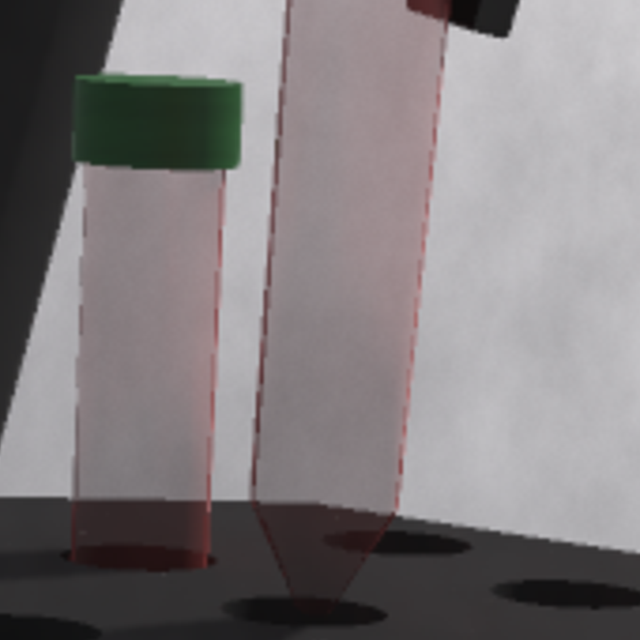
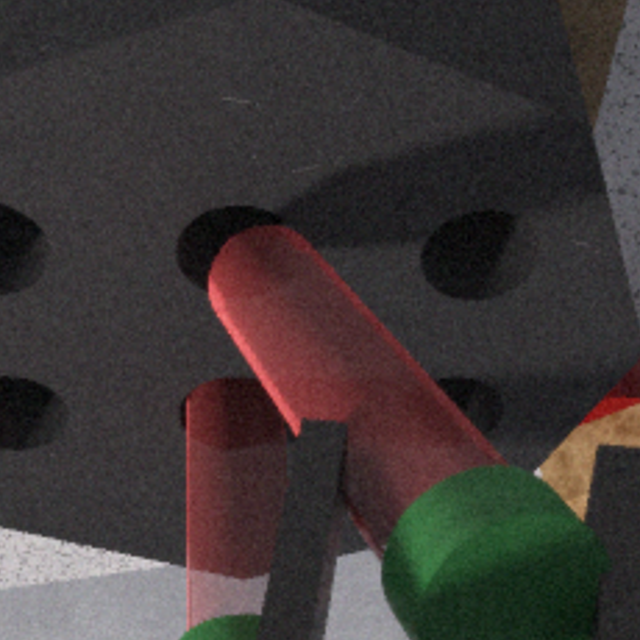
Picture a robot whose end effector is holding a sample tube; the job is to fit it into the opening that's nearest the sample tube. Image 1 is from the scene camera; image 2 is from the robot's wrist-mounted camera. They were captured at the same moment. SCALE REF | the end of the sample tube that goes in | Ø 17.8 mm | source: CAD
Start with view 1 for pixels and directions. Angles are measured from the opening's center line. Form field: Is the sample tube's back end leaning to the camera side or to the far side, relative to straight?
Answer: The back end leans 27° to the camera side.
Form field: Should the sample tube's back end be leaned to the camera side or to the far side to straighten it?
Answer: The back end should be leaned 27° to the far side.
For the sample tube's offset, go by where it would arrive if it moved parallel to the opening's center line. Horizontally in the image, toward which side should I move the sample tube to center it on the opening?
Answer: The left.
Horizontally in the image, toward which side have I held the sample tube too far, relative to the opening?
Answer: The right.
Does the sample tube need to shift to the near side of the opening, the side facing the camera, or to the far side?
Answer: far
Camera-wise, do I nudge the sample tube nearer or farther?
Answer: farther
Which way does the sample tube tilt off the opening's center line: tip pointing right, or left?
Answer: left
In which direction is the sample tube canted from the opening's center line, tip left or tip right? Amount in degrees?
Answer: 2 degrees left
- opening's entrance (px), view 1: (303, 611)
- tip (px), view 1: (314, 605)
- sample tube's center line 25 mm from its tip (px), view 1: (329, 434)
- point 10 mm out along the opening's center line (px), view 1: (307, 530)
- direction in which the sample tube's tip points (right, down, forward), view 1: [-0.04, 0.75, 0.66]
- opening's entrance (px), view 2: (238, 253)
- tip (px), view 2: (239, 247)
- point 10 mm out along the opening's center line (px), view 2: (240, 297)
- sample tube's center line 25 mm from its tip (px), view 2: (282, 303)
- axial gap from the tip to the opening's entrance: 1.2 mm
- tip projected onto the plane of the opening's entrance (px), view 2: (239, 242)
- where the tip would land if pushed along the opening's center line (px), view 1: (314, 615)
